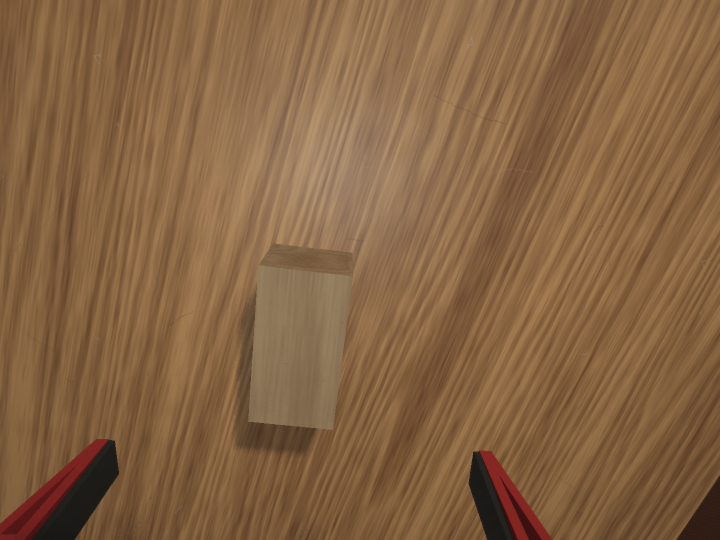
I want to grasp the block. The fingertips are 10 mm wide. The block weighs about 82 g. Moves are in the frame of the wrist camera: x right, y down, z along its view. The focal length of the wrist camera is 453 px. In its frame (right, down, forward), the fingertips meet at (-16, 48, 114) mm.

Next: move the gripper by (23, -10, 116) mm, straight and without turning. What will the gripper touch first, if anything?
The block

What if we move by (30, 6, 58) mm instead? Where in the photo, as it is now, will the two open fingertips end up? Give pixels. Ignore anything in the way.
(279, 409) and (511, 416)

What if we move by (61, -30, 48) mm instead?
(363, 316) and (608, 326)

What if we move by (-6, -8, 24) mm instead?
(141, 395) and (432, 404)

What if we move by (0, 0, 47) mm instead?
(189, 401) and (438, 409)

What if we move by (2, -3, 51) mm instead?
(197, 391) and (440, 399)

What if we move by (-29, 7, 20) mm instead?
(55, 454) and (358, 463)

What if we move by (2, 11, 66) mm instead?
(213, 414) and (435, 422)
